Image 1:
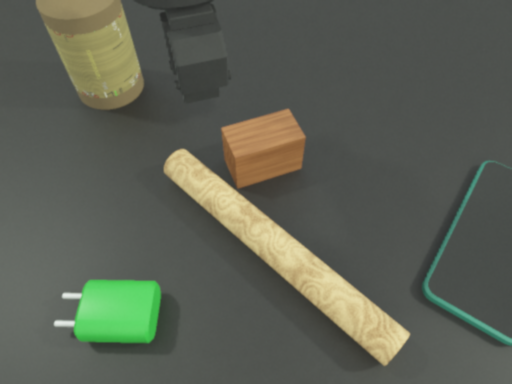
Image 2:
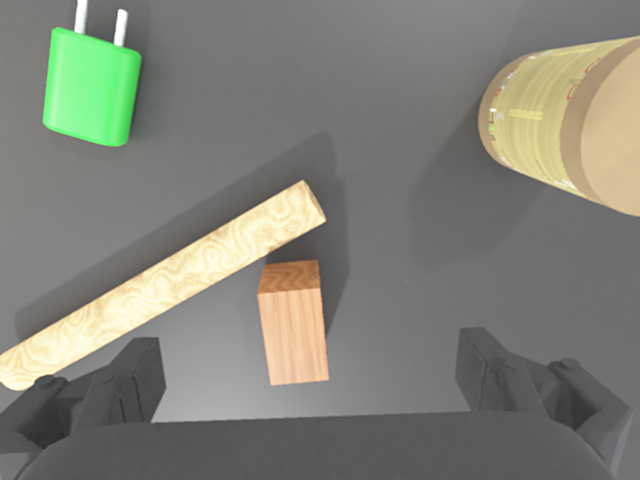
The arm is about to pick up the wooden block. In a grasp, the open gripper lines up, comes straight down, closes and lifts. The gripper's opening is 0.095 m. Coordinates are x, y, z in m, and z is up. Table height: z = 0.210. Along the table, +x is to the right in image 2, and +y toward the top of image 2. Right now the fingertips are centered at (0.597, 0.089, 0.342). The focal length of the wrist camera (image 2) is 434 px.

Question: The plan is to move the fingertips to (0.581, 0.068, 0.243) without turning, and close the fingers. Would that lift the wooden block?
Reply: Yes.
